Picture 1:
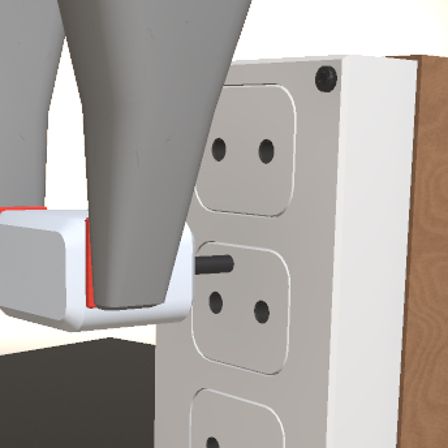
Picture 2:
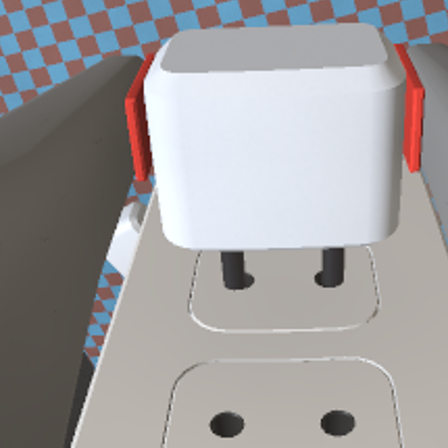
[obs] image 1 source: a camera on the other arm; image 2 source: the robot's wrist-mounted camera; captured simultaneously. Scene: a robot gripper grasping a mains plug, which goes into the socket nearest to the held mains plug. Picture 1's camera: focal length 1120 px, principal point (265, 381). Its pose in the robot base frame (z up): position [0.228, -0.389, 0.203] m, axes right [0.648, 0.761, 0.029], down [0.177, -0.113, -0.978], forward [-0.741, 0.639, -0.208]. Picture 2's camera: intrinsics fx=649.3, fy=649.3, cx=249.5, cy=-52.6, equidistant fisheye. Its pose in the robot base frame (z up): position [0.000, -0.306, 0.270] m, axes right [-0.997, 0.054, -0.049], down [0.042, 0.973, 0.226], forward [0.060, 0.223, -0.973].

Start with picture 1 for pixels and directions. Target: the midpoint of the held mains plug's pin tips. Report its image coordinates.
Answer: (206, 260)
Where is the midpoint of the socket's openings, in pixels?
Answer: (238, 307)
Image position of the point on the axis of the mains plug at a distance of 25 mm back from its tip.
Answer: (122, 264)
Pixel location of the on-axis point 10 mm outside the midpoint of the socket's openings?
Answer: (207, 310)
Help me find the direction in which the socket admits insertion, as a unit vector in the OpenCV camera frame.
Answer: [0.76, -0.11, 0.64]
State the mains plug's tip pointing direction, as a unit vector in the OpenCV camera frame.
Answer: [0.76, -0.11, 0.64]
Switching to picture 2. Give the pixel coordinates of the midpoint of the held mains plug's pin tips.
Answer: (283, 283)
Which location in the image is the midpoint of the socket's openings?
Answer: (284, 279)
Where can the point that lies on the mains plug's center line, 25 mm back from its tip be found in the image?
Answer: (279, 180)
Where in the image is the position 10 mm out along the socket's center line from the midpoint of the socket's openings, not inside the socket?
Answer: (283, 246)
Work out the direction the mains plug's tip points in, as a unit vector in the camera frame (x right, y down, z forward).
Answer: [0.05, 0.97, 0.22]
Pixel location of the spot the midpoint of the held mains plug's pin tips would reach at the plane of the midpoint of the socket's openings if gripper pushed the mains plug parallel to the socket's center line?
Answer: (285, 319)
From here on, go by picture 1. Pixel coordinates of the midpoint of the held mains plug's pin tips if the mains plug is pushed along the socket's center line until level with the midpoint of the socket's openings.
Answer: (238, 258)
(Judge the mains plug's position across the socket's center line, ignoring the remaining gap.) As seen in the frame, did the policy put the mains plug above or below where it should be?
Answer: Above
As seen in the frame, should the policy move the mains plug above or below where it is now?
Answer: Below
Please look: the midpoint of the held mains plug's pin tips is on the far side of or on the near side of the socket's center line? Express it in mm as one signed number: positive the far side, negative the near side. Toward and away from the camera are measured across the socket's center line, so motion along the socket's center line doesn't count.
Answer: -1.7
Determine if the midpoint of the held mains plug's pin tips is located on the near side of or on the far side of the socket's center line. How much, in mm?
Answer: 1.7 mm to the near side
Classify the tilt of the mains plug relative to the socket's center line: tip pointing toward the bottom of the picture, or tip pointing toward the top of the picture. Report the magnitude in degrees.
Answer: 0°
